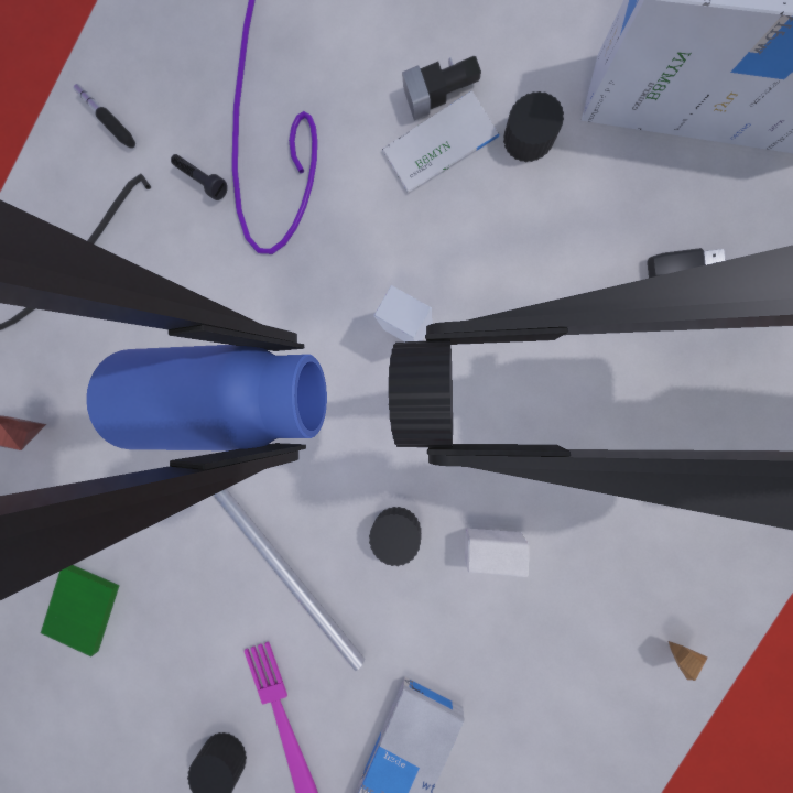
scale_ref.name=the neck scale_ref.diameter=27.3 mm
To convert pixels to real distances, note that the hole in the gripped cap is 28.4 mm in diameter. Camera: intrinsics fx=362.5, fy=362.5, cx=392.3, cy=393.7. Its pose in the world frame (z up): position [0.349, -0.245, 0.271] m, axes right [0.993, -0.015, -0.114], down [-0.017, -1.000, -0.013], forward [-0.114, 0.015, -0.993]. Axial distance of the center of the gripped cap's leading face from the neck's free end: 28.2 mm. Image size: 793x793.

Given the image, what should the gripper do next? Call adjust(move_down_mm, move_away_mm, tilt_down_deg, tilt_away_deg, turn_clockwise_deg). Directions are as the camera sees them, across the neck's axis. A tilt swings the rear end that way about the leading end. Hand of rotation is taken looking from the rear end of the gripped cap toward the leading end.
adjust(0.0, 0.0, 0, 0, 0)
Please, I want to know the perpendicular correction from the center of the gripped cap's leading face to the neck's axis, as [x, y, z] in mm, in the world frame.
[0.0, 0.0, 0.0]
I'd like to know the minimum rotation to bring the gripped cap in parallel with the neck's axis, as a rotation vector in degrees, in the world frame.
[0, 0, 0]
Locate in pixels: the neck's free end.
(312, 396)
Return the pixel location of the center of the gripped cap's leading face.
(398, 394)
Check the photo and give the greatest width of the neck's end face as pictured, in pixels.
81
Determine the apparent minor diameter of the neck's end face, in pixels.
33
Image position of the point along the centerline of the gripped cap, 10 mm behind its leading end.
(430, 394)
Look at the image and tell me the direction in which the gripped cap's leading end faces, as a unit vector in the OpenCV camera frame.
[-0.98, 0.02, 0.18]
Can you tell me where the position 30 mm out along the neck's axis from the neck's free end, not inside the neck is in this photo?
(403, 394)
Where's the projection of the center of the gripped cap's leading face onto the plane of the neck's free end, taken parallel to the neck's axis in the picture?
(312, 396)
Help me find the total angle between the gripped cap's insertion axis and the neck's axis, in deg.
0
